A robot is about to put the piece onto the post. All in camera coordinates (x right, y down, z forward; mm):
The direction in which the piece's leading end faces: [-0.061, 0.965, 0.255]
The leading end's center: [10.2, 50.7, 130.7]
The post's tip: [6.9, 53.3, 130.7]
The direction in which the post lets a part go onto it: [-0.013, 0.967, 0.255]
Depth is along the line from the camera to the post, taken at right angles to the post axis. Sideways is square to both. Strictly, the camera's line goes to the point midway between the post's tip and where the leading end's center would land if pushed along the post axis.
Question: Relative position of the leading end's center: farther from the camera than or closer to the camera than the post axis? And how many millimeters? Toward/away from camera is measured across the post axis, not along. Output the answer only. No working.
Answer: 1 mm farther
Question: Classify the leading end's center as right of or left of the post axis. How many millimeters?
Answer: 3 mm right
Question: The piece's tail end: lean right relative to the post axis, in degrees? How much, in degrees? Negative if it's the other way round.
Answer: 2.8
